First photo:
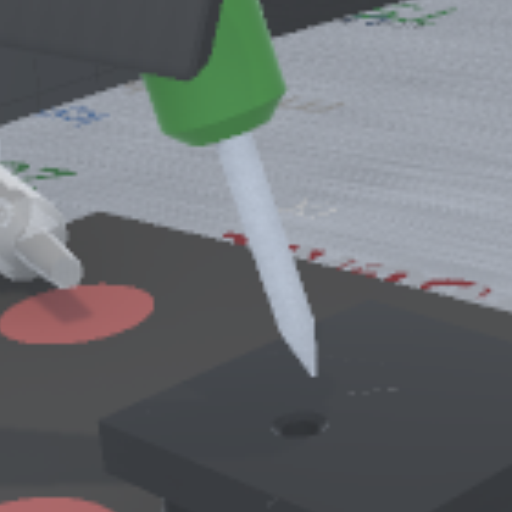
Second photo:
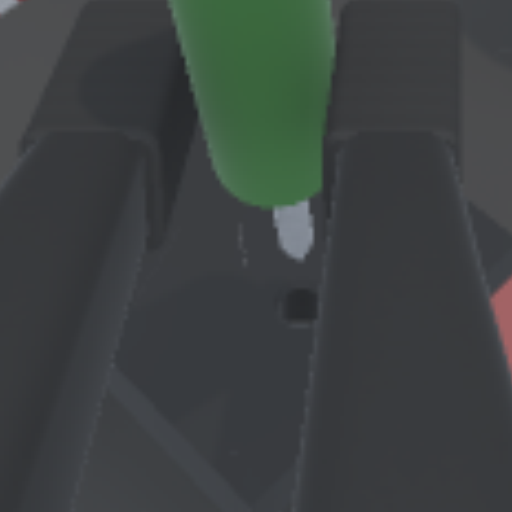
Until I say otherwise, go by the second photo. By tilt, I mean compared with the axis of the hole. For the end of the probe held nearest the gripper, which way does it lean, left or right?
left

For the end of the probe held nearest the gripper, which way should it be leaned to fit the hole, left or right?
right

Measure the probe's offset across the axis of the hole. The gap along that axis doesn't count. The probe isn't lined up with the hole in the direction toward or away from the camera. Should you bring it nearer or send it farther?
Nearer

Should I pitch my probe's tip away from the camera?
No.
